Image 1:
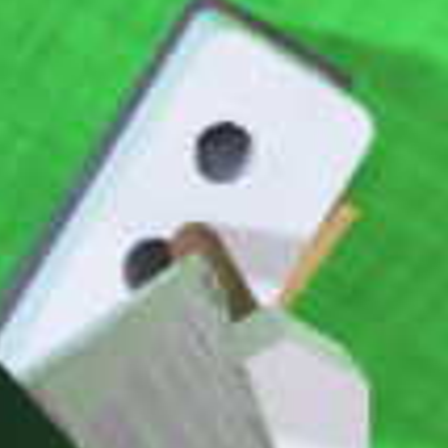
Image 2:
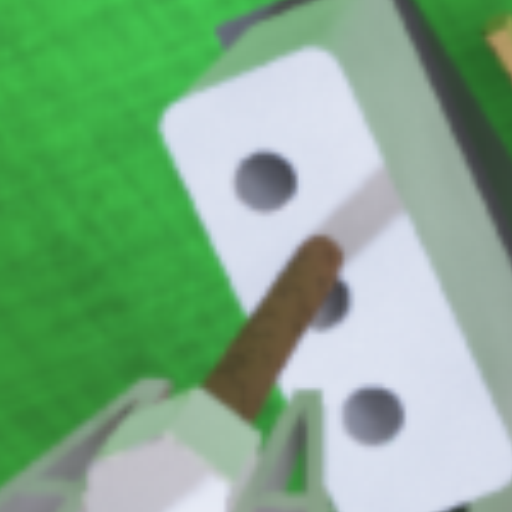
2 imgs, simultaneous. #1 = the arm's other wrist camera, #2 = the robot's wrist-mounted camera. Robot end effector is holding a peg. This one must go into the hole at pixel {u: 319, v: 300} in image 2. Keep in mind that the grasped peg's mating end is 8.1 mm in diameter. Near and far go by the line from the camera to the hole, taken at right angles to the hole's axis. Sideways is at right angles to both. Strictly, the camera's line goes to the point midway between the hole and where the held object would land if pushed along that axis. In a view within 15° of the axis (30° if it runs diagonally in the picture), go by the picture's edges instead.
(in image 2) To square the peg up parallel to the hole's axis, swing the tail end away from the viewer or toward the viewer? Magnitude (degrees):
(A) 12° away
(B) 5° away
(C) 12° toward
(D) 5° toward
B

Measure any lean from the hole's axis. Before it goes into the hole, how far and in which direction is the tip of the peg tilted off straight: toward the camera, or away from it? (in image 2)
5° away from the camera

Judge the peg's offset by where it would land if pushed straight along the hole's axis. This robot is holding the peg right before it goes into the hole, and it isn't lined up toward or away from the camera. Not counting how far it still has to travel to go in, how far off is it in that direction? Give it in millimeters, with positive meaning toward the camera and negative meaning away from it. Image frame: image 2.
+7 mm
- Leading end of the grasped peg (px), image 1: (195, 247)
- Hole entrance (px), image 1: (155, 270)
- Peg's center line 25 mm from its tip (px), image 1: (221, 300)
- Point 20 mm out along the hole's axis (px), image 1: (157, 321)
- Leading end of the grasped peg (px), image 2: (318, 260)
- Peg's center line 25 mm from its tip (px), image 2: (268, 339)
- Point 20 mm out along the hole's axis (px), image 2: (280, 377)
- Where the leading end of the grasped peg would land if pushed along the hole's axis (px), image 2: (320, 256)
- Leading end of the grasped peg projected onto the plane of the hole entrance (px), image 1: (195, 244)

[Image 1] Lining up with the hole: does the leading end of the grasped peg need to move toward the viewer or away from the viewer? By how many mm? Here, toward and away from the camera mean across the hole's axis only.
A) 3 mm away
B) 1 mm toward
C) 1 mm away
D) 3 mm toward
A
